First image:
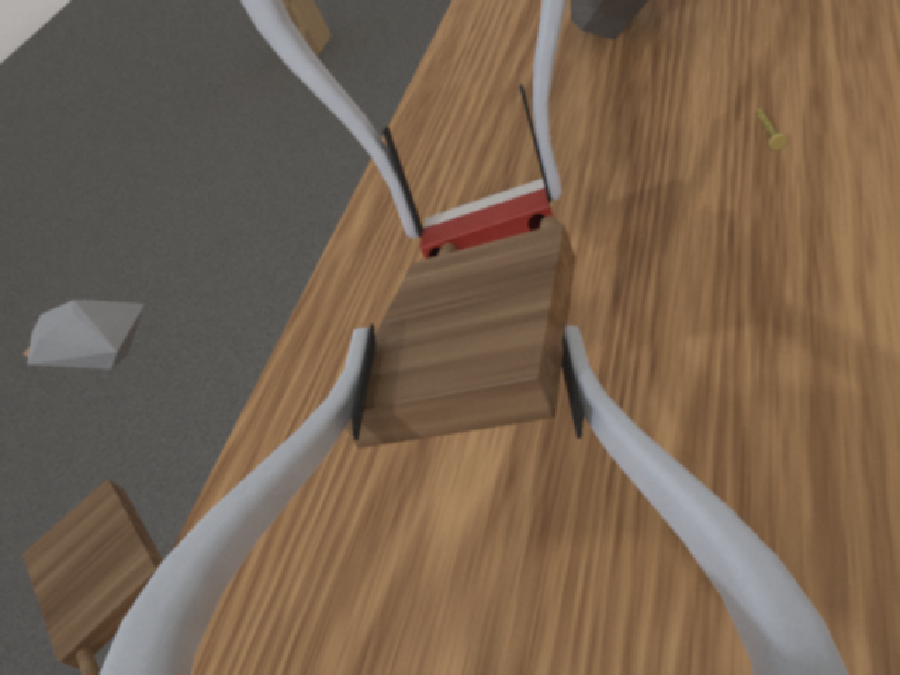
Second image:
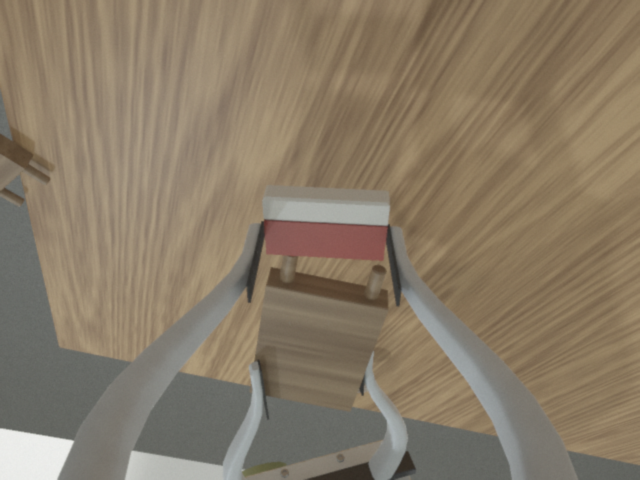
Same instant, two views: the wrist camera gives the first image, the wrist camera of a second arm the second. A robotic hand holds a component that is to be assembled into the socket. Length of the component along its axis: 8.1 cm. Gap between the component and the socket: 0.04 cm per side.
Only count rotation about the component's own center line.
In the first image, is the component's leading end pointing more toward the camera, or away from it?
Away
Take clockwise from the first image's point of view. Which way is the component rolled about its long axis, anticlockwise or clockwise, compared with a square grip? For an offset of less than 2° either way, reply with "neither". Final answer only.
Anticlockwise
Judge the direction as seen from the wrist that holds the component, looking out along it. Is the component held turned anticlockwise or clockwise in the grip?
Anticlockwise
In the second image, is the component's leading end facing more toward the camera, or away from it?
Toward
